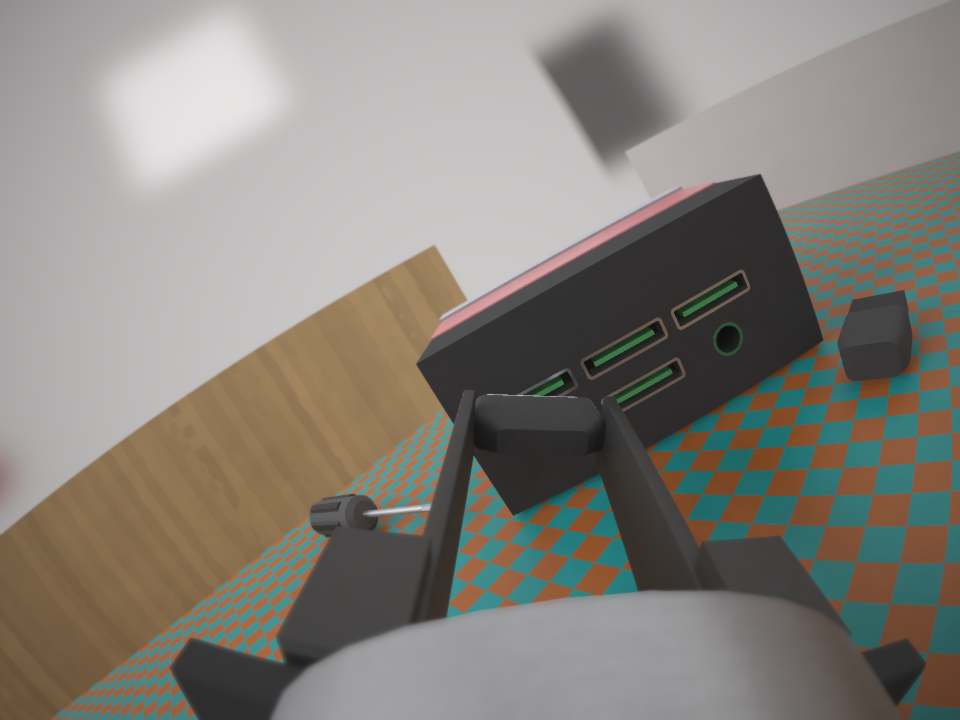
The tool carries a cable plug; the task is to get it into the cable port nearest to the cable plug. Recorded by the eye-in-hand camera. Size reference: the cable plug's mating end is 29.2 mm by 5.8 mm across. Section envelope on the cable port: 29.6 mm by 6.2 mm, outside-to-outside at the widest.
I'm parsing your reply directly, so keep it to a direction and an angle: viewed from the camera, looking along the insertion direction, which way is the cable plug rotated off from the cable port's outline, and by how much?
clockwise 32°

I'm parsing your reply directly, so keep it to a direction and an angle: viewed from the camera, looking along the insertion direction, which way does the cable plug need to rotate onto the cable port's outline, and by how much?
counterclockwise 32°

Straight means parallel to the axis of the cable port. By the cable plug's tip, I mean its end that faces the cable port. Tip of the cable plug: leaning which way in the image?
Left

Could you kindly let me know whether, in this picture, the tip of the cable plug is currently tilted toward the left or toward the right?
The tip is tilted toward the left.

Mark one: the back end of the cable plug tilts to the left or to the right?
right

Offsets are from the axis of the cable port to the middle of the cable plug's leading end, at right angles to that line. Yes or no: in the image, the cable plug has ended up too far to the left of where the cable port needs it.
Yes

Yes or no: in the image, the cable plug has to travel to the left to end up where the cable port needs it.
No

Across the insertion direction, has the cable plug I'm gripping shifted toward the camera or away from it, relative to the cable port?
It has shifted toward the camera.

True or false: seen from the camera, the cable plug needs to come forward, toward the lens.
False

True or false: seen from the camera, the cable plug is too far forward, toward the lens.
True
